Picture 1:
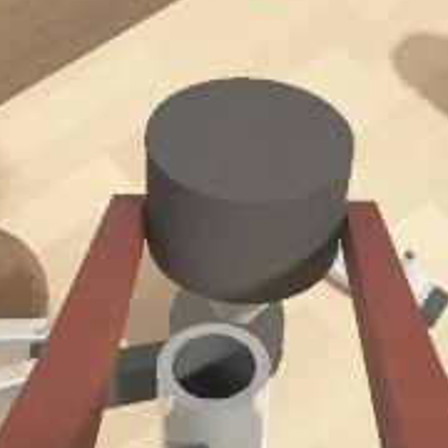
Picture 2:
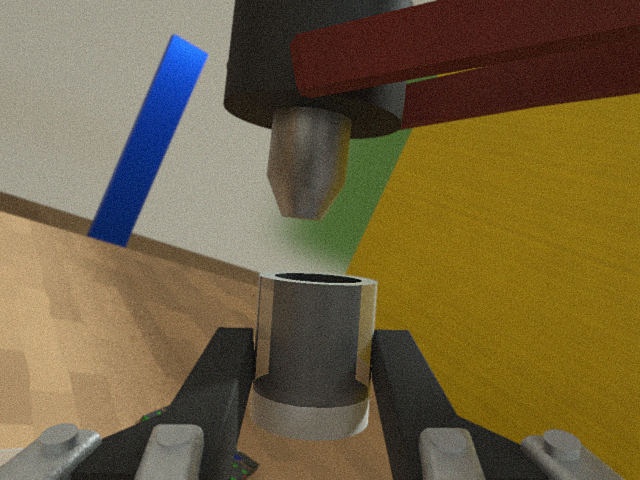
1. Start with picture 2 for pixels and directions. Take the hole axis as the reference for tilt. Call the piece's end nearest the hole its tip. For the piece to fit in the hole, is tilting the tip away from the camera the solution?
Yes
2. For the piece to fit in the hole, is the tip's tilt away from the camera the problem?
No
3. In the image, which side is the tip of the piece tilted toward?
Left
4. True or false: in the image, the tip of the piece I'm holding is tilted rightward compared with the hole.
False
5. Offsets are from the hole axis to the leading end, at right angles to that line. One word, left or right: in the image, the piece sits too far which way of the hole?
left
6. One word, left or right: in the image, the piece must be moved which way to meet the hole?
right
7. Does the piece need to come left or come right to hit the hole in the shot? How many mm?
Right, 5 mm
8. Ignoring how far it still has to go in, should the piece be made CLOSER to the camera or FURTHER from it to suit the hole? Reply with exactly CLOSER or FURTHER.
CLOSER
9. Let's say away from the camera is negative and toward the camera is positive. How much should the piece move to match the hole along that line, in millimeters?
+5 mm
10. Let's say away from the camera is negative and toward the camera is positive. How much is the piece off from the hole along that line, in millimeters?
-5 mm
